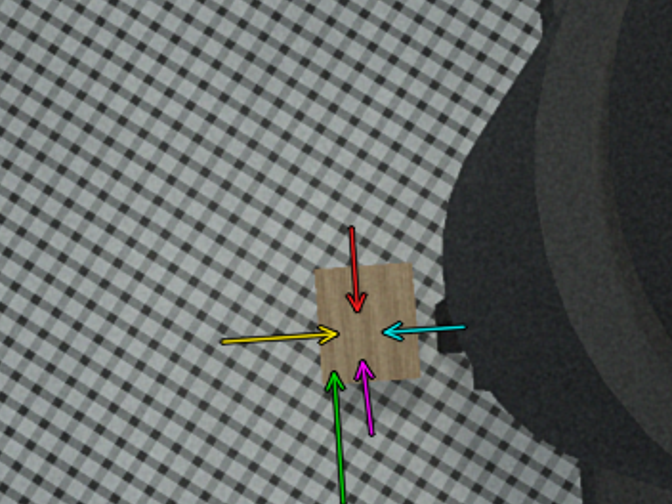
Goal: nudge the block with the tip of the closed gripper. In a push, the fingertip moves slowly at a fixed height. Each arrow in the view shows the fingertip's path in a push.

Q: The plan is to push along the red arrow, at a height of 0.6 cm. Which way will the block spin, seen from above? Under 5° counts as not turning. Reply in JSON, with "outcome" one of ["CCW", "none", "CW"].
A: {"outcome": "none"}

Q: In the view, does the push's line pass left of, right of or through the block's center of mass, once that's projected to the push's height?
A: Through it

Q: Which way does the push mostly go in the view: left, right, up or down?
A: down
